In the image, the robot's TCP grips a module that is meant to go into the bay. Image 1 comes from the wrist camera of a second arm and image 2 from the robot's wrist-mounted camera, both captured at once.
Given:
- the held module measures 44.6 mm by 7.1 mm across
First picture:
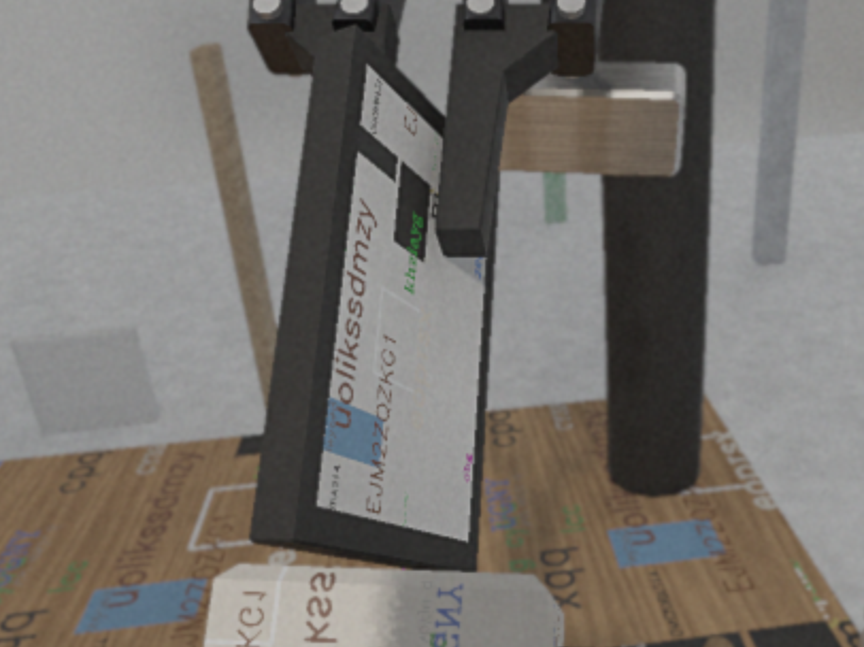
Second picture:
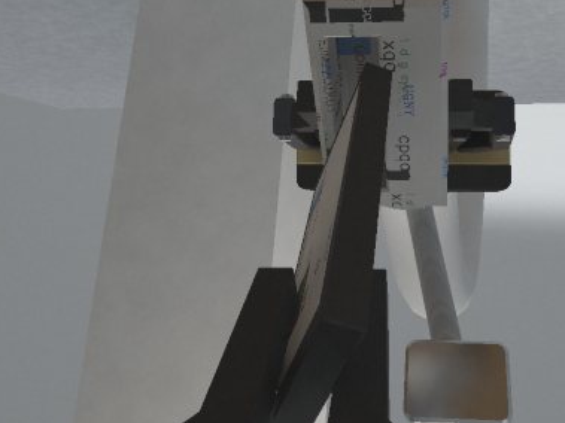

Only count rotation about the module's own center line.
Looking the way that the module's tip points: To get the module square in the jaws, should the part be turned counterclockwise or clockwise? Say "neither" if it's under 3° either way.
counterclockwise
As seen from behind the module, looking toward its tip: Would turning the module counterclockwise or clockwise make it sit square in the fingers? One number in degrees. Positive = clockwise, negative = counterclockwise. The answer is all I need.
-23
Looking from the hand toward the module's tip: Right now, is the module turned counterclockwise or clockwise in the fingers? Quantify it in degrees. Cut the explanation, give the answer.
23° clockwise
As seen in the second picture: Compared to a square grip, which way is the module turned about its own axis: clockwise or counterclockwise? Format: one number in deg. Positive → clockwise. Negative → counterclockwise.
23
